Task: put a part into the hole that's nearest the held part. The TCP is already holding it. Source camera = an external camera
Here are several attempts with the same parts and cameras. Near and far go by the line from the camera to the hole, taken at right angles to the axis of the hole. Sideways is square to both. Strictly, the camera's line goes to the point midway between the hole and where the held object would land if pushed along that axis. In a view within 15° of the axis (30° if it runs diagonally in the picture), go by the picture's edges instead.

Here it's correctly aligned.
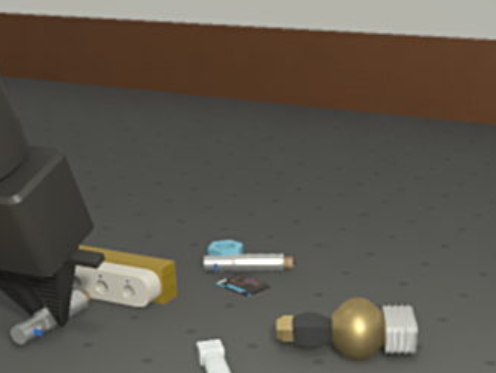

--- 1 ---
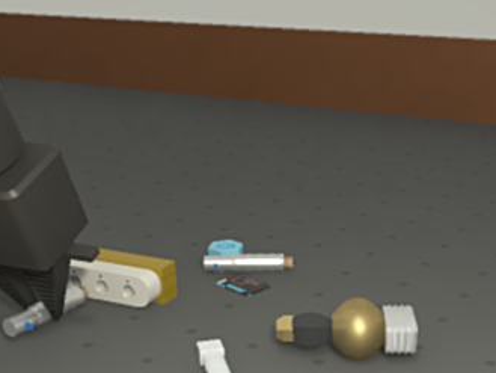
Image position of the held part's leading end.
[83, 291]

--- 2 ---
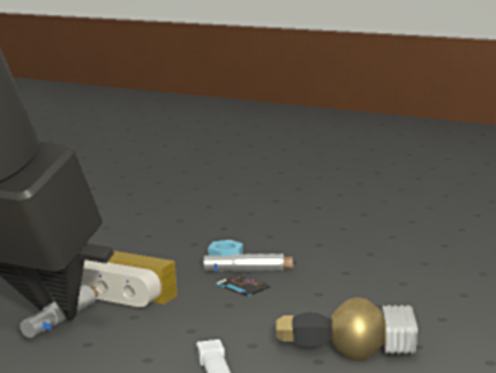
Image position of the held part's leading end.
[93, 291]

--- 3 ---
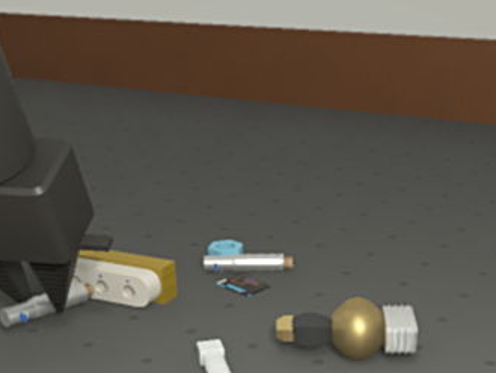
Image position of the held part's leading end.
[89, 289]

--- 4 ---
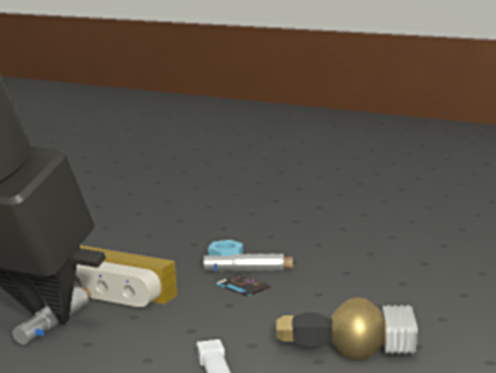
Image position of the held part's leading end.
[86, 292]

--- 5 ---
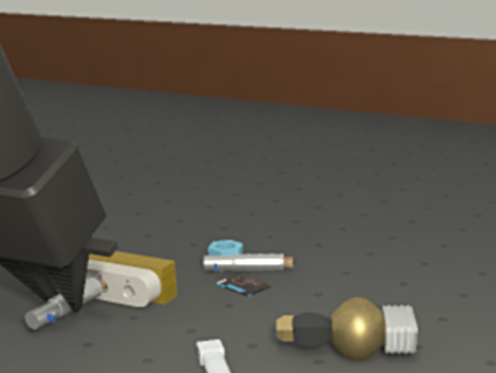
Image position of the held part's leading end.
[100, 283]

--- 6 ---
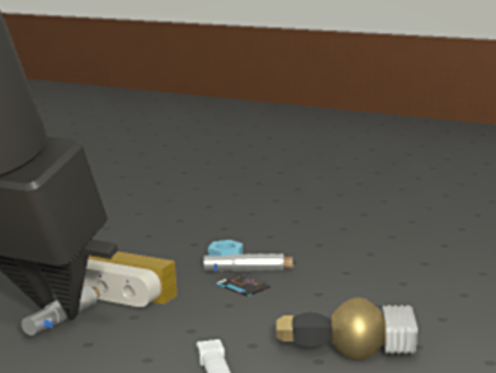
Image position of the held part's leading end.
[95, 292]

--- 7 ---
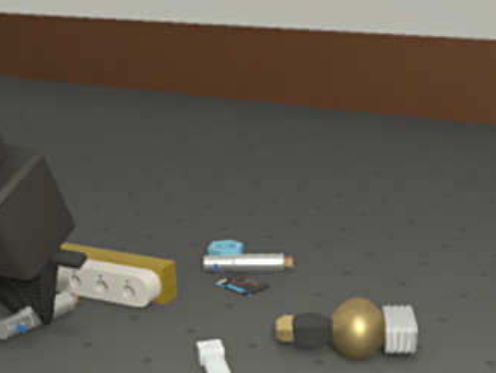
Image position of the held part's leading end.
[73, 298]
